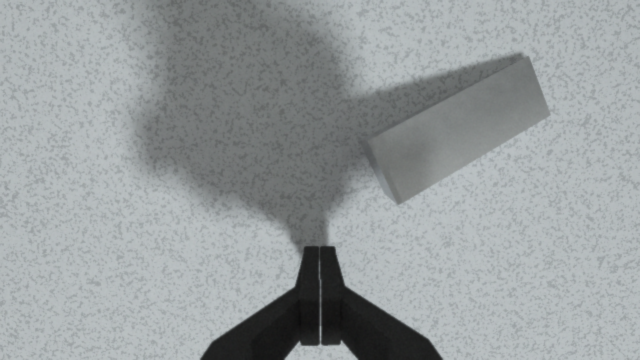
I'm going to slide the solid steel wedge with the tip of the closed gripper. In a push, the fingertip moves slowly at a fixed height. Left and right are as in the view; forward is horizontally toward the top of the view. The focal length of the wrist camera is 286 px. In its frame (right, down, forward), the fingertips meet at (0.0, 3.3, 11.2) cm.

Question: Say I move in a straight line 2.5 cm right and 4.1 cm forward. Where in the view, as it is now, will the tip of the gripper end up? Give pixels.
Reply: (388, 159)

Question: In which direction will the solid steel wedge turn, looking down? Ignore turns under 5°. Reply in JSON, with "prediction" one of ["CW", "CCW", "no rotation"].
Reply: {"prediction": "CW"}

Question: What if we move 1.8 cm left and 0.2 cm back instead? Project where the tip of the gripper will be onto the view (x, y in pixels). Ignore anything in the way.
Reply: (273, 268)

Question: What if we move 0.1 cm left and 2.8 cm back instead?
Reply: (318, 329)

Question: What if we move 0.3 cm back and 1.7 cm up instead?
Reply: (320, 294)

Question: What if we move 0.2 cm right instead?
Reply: (324, 264)
